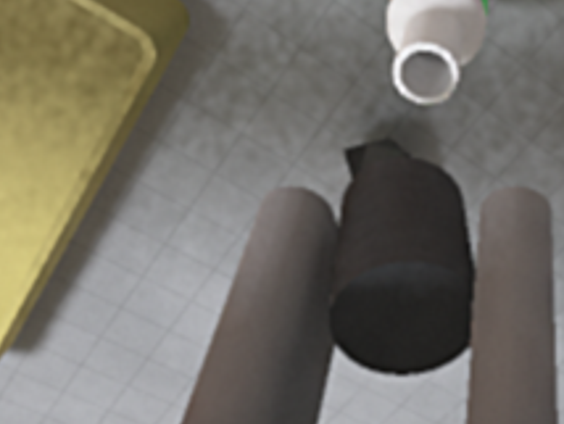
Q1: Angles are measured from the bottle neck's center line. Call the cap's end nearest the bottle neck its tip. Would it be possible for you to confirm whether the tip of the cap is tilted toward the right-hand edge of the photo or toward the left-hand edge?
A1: It is tilted toward the left-hand edge.

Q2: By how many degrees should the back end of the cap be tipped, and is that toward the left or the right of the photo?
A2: 7°, toward the left.

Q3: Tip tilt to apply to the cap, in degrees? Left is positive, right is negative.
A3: -7°

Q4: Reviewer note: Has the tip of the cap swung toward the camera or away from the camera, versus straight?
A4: The tip has swung 2° away from the camera.

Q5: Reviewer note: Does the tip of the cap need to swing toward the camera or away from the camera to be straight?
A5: The tip needs to swing 2° toward the camera.

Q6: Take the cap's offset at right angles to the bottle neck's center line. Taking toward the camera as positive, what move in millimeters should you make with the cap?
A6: 8 mm

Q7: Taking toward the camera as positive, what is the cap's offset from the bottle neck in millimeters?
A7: -8 mm
